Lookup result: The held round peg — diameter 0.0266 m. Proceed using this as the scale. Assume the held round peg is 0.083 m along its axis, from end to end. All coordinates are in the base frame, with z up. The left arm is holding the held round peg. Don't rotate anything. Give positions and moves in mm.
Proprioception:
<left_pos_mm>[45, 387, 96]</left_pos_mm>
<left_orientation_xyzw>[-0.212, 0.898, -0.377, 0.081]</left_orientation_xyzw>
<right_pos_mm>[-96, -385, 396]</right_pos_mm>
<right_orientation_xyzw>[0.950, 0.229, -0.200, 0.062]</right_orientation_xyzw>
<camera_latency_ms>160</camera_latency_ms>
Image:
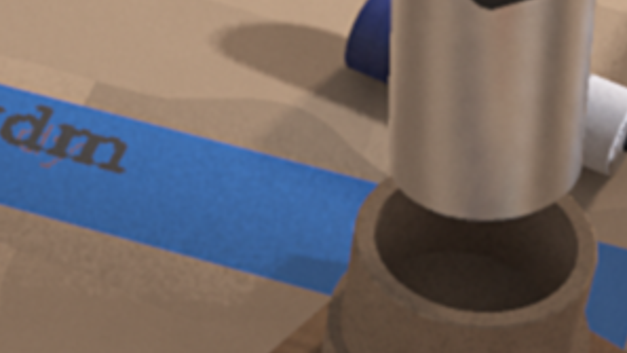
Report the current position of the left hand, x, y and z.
[45, 387, 96]
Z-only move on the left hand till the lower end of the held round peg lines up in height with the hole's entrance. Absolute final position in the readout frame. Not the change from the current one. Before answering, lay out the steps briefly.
Now at [45, 387, 96]
Move by [0, 0, -12]
x: 45 + 0 = 45
y: 387 + 0 = 387
z: 96 - 12 = 84
So: [45, 387, 84]
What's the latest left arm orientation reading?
[-0.212, 0.898, -0.377, 0.081]
